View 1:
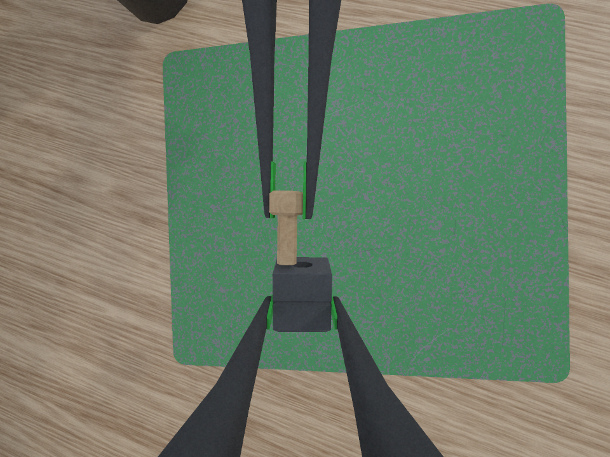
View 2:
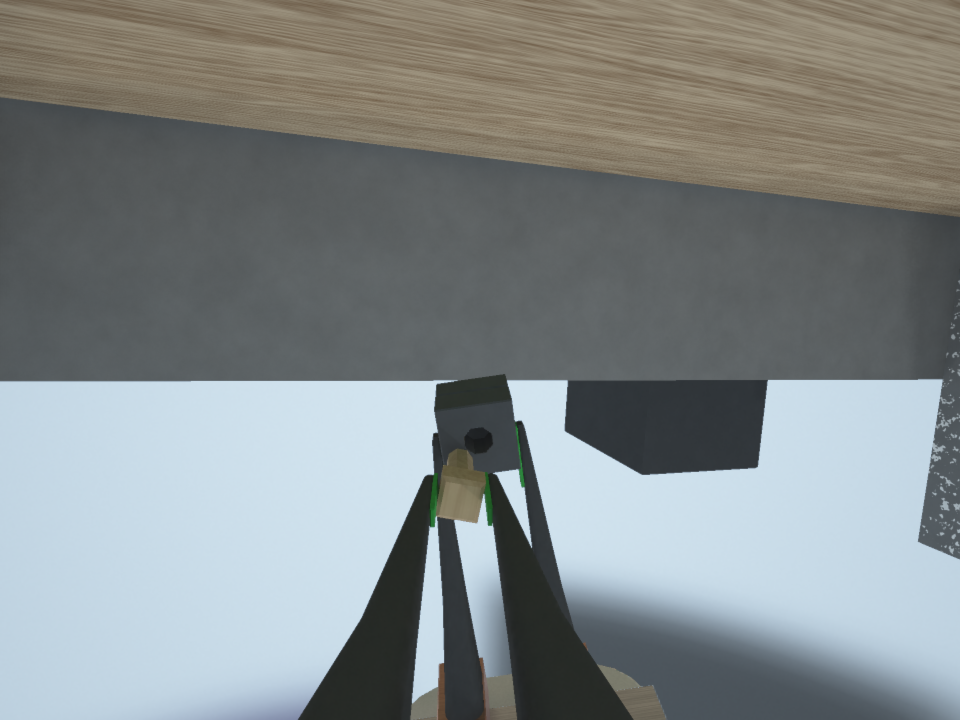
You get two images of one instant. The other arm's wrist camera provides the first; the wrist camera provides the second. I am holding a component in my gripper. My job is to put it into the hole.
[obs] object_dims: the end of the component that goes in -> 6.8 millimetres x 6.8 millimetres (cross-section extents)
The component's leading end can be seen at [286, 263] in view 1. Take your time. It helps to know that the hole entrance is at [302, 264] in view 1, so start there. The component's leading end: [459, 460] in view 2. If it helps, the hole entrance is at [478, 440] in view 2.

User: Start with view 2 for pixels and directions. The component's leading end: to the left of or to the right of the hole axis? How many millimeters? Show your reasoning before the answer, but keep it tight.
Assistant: Tip at [459, 460], hole at [478, 440]
Gap along the axis ≈ 1.7 mm
Pushed straight in, it lands at [459, 458]
Its miss has a component of 19.6 px to the left
Scale that way ≈ 3.55 px/mm
Offset = 19.6 / 3.55 = 5.5 mm
Answer: 5.5 mm left

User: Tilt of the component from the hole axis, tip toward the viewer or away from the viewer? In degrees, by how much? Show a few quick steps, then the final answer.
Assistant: If it were straight, the component would be seen about 27° from end-on
It's seen about 20° from end-on
Its back end leans 27 - 20 = 7° toward the viewer, so its tip points away from the viewer
Answer: 7° away

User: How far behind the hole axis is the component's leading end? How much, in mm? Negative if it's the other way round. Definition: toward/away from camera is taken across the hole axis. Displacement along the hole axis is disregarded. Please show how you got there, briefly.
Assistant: View 2: tip at [459, 460], hole at [478, 440]
View 1: tip at [286, 263], hole at [302, 264]
Let g be the gap along the axis, d the offset away from view 2's camera, and s the offset to the right in view 2
s ≈ -5.5 mm
In view 2 it looks 5.0 mm out along the axis: 0.43 g + 0.9 d + 0.04 s = 5.0
In view 1 it looks 0.3 mm out along the axis: 0.96 g - 0.29 d - 0.03 s = 0.3
Solving: g = 1.7 mm, d = 5.0 mm
Answer: +5.0

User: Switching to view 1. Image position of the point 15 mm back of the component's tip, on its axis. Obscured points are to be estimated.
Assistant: [287, 224]

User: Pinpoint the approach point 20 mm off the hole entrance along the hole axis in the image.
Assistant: [302, 214]

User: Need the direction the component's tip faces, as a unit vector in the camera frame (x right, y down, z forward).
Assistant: [-0.02, 1.00, 0.07]

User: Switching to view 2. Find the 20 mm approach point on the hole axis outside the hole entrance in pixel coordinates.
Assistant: [481, 475]

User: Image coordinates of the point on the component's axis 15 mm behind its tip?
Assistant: [459, 481]

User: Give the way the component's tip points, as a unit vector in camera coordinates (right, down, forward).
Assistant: [-0.04, -0.17, 0.98]

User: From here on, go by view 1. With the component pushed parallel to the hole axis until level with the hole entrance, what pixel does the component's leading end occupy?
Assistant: [286, 267]

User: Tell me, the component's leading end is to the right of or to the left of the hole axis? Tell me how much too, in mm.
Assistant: 6.0 mm left
